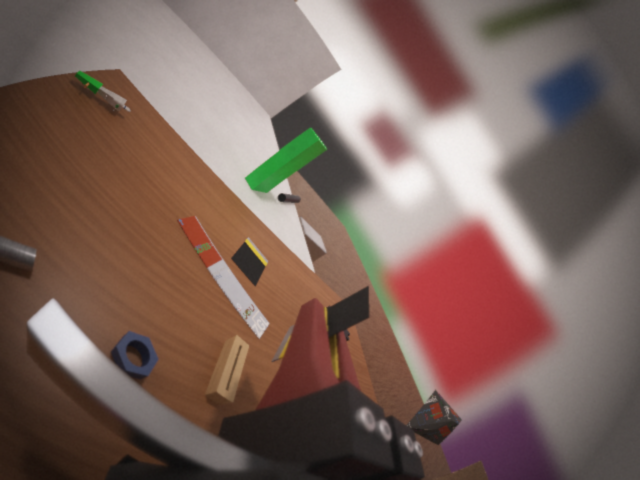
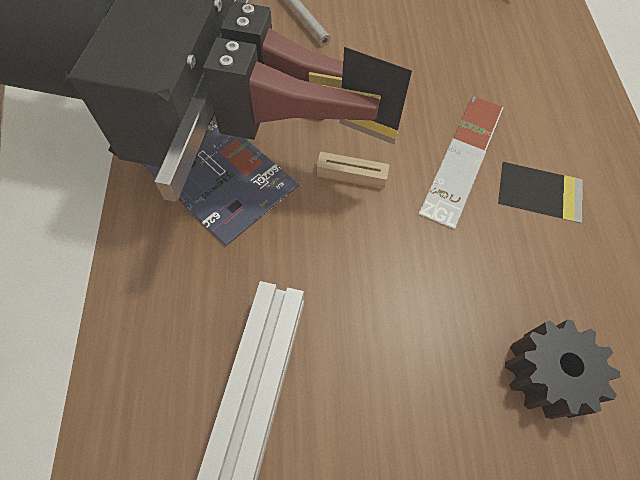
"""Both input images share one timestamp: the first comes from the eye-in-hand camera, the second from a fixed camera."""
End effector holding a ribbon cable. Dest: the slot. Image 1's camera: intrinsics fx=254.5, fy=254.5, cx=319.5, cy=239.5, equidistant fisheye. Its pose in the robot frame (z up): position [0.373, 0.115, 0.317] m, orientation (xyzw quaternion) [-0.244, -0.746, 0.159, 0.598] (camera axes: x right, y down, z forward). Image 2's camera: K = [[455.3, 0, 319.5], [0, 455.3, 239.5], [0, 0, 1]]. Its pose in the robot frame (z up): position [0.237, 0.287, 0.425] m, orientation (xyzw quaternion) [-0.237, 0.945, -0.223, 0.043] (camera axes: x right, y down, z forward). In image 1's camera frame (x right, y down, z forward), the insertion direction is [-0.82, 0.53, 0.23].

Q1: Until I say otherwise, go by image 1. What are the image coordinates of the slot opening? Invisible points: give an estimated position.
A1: (234, 366)
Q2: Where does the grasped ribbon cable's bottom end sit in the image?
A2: (281, 342)
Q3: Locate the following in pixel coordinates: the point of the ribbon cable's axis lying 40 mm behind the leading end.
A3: (359, 304)
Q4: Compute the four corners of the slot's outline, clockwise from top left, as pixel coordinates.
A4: (240, 344), (242, 346), (228, 390), (225, 389)
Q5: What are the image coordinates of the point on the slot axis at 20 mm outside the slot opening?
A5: (262, 354)
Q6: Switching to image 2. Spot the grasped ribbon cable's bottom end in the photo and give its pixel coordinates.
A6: (366, 133)
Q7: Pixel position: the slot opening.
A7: (353, 165)
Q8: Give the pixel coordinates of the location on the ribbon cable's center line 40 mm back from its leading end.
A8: (376, 67)
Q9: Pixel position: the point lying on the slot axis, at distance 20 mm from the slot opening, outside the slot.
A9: (356, 141)
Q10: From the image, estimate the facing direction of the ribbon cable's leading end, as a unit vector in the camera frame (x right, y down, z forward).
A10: [0.00, 0.44, 0.90]
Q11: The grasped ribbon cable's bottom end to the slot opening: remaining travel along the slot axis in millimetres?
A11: 29.4 mm
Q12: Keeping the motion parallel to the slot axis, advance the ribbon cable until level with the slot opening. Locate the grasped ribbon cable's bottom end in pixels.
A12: (360, 169)
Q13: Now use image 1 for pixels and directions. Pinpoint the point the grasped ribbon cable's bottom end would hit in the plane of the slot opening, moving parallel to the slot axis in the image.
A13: (238, 362)
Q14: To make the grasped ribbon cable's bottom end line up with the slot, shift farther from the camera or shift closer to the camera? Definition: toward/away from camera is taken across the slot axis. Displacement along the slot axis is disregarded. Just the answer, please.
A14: closer
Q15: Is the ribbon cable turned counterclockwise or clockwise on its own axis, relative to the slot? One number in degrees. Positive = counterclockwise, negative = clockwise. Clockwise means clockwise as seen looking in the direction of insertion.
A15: -15
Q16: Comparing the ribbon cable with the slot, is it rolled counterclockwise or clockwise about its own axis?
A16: clockwise
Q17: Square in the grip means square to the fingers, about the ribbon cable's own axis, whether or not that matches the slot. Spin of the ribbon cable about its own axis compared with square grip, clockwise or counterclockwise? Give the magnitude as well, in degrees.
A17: clockwise, 15 degrees
